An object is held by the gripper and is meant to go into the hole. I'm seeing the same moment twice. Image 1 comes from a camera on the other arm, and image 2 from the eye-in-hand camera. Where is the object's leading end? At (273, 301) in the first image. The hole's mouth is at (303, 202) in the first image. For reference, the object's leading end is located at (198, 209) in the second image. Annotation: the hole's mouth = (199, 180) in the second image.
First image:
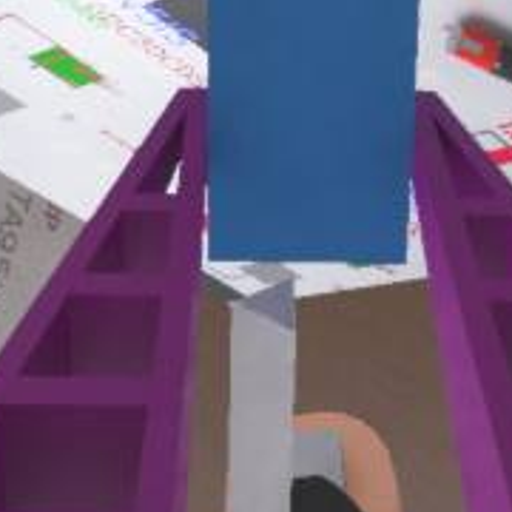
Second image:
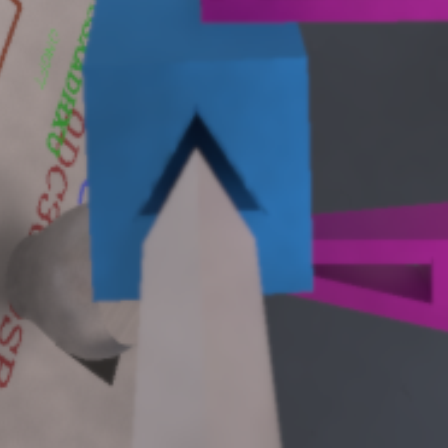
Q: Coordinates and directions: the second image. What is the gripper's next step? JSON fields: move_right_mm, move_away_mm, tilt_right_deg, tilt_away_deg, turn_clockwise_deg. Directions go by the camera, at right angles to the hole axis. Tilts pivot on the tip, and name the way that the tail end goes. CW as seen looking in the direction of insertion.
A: {"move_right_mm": 0.2, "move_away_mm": 3.9, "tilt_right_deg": 0, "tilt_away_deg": 0, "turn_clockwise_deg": 0}
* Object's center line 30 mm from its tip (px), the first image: (269, 470)
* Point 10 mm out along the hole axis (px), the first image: (302, 263)
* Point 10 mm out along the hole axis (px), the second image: (200, 220)
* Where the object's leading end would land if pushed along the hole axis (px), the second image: (195, 145)
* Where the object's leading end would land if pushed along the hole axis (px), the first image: (275, 201)
